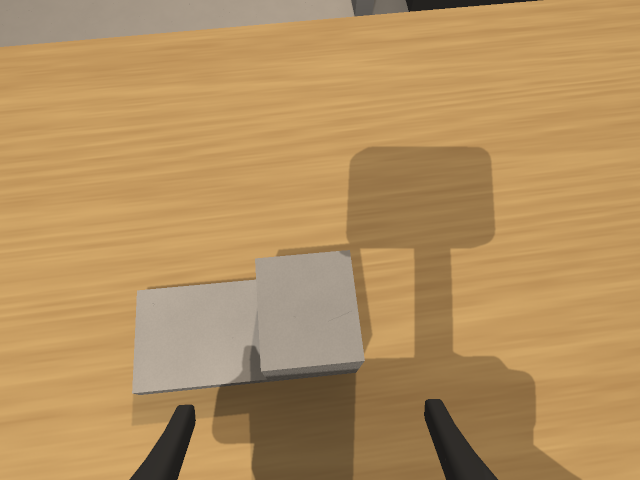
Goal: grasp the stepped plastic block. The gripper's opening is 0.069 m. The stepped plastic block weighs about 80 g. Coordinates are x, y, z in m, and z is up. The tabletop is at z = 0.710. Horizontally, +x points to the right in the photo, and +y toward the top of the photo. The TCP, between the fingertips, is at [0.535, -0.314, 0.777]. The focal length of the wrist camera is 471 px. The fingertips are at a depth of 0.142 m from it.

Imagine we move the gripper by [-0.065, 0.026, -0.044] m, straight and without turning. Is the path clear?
No

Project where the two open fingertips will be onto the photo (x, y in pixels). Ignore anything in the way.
[64, 350] and [235, 347]

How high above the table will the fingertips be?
0.023 m
